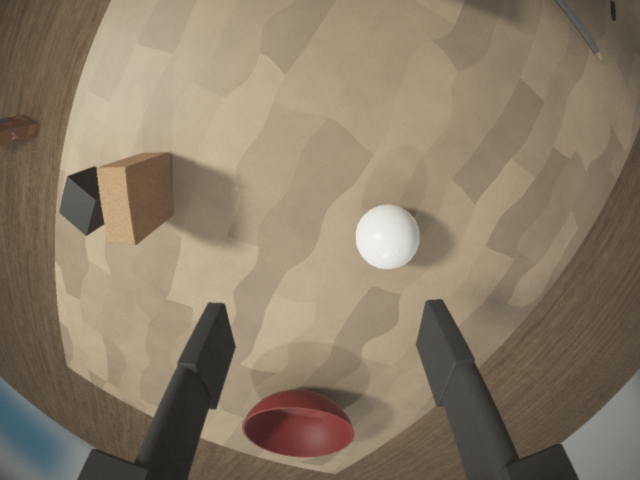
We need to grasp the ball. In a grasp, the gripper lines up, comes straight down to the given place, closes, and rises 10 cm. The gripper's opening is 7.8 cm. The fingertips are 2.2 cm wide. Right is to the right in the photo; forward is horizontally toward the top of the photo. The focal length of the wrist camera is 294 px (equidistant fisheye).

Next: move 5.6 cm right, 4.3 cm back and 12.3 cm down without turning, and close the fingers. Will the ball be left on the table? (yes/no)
yes

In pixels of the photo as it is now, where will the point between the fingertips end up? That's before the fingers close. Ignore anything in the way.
(389, 269)

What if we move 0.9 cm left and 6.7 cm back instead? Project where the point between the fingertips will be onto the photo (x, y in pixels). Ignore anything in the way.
(307, 415)

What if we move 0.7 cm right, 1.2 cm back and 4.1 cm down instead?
(337, 294)

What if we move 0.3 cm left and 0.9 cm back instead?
(318, 343)

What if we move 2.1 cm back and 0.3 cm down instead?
(325, 358)
